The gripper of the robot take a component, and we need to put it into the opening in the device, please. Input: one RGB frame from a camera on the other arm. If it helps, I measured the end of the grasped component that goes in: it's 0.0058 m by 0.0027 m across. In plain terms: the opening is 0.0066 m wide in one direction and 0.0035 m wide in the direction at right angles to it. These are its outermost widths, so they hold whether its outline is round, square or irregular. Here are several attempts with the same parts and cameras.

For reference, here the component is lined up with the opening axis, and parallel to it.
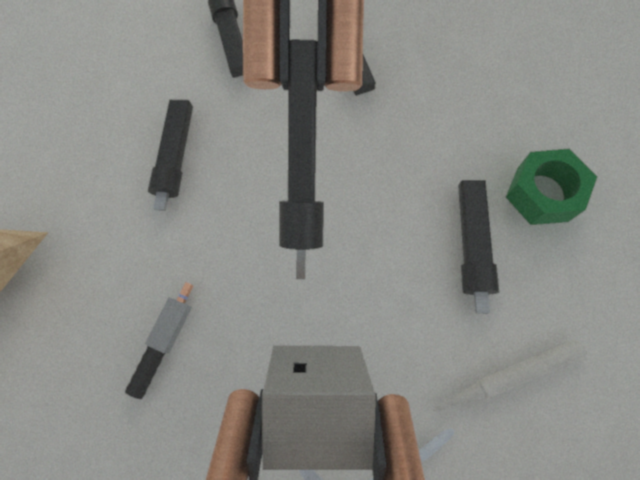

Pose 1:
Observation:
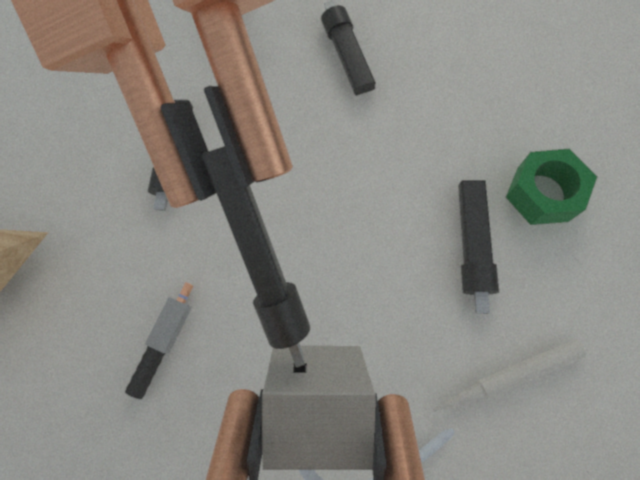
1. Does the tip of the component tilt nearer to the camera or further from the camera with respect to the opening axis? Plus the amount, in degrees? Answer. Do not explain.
further, 7°
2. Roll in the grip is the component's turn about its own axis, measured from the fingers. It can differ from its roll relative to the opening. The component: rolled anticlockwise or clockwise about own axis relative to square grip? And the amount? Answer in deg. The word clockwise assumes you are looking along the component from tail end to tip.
anticlockwise, 17°
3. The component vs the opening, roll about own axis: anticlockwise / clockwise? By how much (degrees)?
anticlockwise, 3°
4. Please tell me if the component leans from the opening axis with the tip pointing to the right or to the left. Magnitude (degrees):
right, 19°
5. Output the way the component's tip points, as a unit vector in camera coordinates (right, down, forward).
[0.31, 0.91, 0.26]

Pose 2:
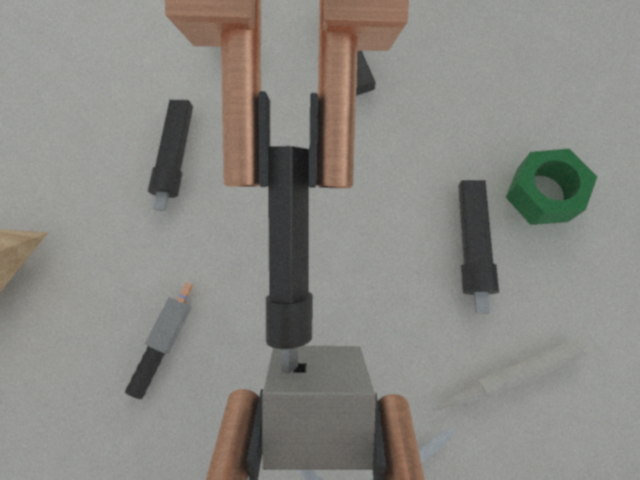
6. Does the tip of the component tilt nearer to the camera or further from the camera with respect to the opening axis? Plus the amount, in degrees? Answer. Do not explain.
0°
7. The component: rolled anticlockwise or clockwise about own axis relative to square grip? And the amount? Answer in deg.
clockwise, 26°
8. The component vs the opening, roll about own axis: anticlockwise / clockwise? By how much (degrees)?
clockwise, 26°
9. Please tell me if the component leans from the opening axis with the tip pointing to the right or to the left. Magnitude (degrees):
right, 1°
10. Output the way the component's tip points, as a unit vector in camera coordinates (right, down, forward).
[-0.01, 0.99, 0.14]

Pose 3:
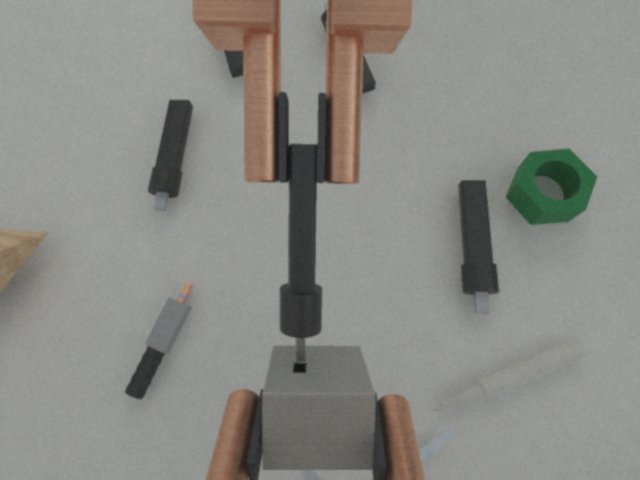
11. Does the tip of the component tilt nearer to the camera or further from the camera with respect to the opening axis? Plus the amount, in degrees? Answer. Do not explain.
0°
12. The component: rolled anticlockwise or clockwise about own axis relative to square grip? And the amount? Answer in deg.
anticlockwise, 6°
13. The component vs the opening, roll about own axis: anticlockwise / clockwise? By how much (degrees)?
anticlockwise, 5°
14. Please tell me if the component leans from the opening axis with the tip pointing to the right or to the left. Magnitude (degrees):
0°
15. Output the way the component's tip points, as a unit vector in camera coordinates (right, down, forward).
[-0.02, 0.99, 0.14]

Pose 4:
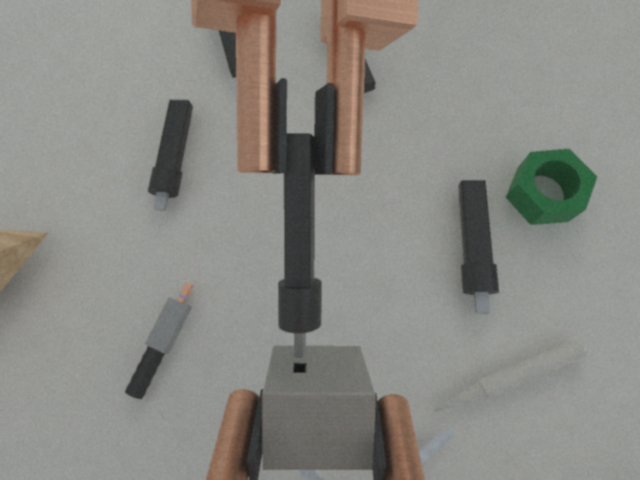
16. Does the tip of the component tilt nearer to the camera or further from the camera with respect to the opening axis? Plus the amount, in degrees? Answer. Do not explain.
0°
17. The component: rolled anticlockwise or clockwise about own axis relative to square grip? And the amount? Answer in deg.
clockwise, 24°
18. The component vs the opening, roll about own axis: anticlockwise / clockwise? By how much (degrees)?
clockwise, 7°
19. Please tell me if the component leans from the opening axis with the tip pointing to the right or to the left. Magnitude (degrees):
right, 1°
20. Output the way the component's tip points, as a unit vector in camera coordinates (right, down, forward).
[-0.01, 0.99, 0.14]

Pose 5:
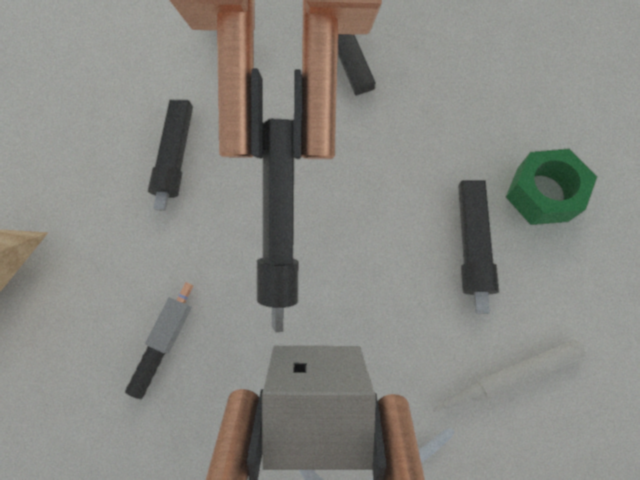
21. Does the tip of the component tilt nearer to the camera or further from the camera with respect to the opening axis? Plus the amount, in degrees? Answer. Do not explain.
0°
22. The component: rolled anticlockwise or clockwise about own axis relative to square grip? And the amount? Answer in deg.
anticlockwise, 17°
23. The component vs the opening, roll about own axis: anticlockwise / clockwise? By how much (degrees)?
anticlockwise, 17°
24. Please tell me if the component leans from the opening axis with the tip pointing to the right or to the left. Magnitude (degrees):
0°
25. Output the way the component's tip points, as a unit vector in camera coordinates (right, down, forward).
[-0.02, 0.99, 0.14]
